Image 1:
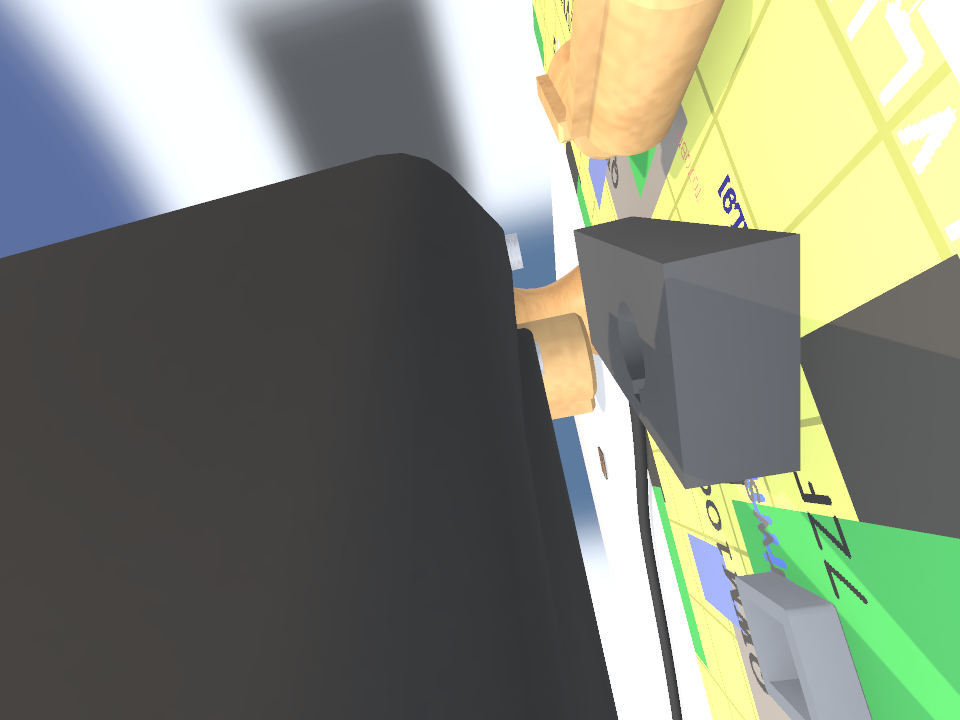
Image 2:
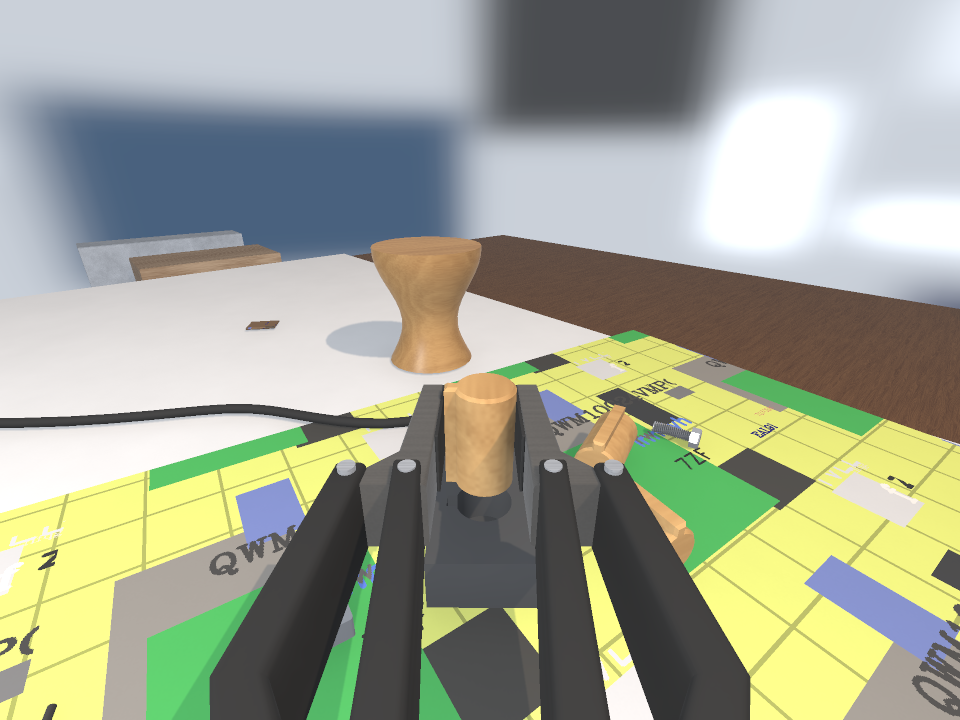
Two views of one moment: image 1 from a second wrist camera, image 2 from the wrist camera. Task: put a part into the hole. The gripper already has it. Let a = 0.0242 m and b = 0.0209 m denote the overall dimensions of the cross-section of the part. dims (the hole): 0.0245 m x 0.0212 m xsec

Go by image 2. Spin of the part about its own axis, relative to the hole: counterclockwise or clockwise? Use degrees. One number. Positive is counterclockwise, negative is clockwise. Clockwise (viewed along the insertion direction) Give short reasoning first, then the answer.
Across its tip, its midline runs from (454, 479) to (513, 479)
Matched to the hole, that would run from (454, 479) to (513, 479)
So it's rolled about 0°
Answer: 0
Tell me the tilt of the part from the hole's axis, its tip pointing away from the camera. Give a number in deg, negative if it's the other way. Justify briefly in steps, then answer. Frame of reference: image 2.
Tip at (483, 479)
30 mm back along its center line: (485, 409)
If it were straight, that would be at (484, 408)
The difference has a component of 0.4 px closer to the camera
At about 1.49 px/mm, that's 0.4 / 1.49 = 0.3 mm
Its tail end leans asin(0.3 / 30) = 1° that way, so its tip points farther from the camera
Answer: 1
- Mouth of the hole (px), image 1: (630, 345)
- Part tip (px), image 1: (586, 354)
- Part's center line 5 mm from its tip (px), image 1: (565, 358)
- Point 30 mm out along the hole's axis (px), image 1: (504, 371)
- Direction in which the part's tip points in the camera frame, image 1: [0.97, -0.20, -0.11]
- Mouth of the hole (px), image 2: (483, 500)
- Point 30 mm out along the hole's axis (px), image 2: (484, 433)
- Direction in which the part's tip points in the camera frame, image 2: [-0.01, 0.91, 0.42]
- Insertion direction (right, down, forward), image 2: [0.00, 0.91, 0.41]
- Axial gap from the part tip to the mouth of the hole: 10.2 mm
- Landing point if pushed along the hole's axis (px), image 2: (483, 501)
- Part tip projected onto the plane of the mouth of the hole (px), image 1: (630, 345)
